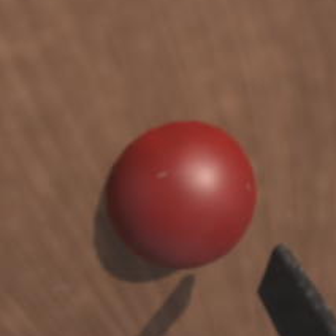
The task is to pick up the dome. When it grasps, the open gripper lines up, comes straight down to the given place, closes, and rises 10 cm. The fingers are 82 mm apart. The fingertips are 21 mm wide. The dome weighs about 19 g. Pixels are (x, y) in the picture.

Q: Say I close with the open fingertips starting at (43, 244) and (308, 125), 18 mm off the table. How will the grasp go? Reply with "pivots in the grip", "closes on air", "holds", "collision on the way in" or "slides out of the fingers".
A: slides out of the fingers
